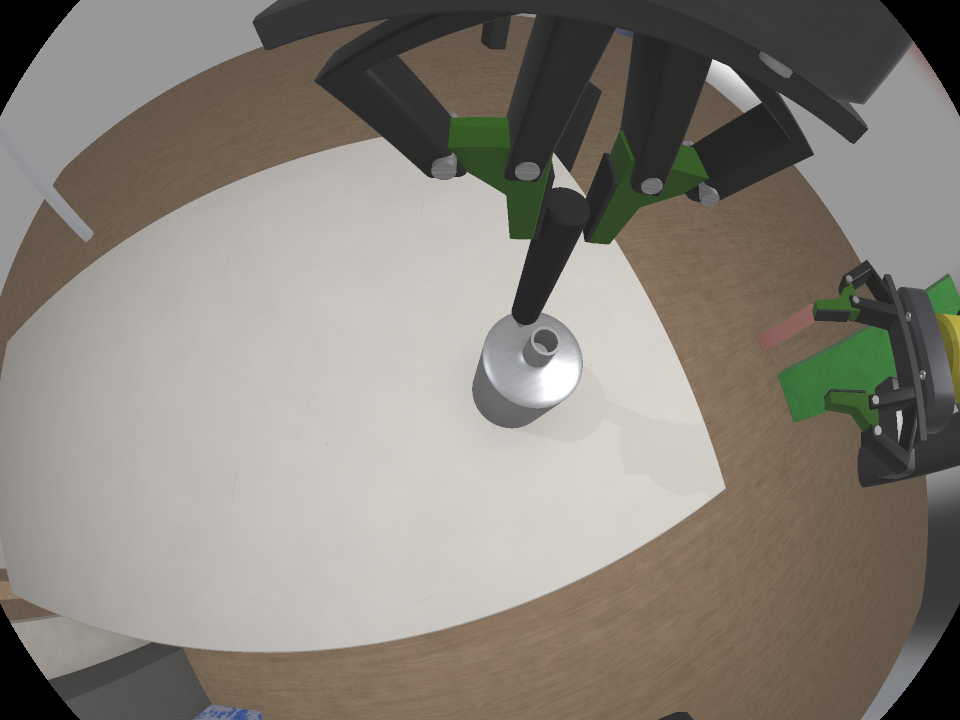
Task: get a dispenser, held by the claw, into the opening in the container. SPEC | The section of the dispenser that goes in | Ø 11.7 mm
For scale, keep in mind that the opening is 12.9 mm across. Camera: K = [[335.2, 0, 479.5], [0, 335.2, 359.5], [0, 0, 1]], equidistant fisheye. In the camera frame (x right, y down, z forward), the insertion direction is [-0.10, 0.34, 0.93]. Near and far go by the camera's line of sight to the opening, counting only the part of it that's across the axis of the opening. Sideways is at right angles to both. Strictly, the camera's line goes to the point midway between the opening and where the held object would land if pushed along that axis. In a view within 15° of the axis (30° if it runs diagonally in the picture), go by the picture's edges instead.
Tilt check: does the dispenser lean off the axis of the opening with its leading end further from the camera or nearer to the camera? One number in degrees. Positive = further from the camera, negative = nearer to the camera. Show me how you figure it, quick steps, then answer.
Leading end at (520, 325)
50 mm back along its center line: (537, 281)
If it were straight, that would be at (548, 266)
The difference has a component of 16.9 px nearer to the camera
At about 2.12 px/mm, that's 16.9 / 2.12 = 8.0 mm
Its rear end leans asin(8.0 / 50) = 9° that way, so its leading end points further from the camera
So: 9
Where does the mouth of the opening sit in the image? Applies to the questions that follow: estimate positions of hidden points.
(546, 340)
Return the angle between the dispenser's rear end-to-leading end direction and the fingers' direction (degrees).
1
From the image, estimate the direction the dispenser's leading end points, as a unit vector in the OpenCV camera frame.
[-0.01, 0.22, 0.98]
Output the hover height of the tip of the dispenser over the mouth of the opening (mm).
4.4
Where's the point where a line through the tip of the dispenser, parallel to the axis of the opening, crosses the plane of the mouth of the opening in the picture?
(518, 329)
